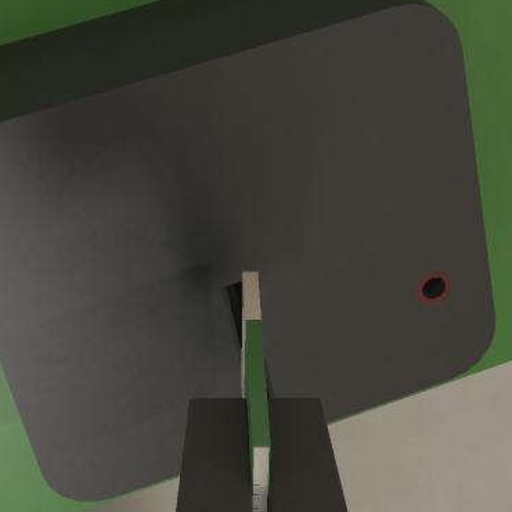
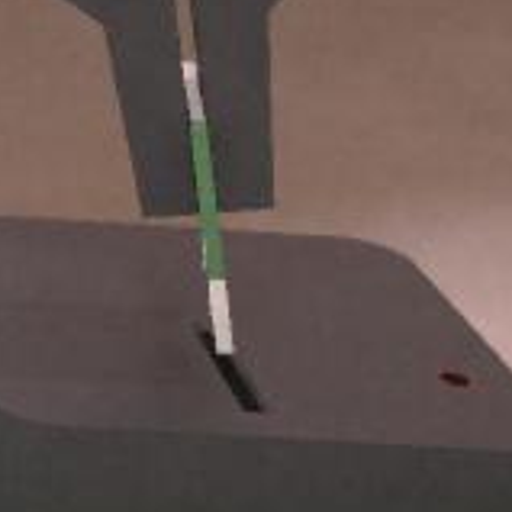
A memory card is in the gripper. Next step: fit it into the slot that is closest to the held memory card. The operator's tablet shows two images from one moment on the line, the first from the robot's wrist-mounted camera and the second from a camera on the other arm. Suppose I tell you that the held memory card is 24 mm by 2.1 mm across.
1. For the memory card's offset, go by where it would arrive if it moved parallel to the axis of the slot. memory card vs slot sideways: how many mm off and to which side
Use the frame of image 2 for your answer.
2.3 mm, left
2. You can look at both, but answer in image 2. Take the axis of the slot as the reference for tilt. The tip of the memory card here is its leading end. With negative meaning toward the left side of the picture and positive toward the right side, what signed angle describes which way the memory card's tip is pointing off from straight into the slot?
+12°
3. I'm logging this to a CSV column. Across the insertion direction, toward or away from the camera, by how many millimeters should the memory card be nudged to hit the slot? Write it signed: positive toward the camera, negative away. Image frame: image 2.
6.0
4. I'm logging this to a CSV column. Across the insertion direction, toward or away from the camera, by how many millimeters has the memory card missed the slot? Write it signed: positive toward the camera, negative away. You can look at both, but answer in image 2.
-6.0
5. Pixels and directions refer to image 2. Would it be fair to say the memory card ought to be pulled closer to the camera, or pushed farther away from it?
pulled
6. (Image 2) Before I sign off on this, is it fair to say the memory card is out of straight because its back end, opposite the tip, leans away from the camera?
No
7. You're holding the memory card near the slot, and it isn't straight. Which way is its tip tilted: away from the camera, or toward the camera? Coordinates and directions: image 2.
away
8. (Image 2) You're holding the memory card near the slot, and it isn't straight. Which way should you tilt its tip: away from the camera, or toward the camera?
toward
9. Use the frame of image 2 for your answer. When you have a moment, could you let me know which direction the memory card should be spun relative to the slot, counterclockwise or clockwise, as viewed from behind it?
Counterclockwise
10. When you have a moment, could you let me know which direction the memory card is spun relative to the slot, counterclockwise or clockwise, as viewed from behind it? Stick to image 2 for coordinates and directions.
Clockwise
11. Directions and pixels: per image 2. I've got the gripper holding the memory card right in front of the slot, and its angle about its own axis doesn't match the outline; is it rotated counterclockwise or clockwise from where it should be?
It's rotated 12° clockwise from where it should be.
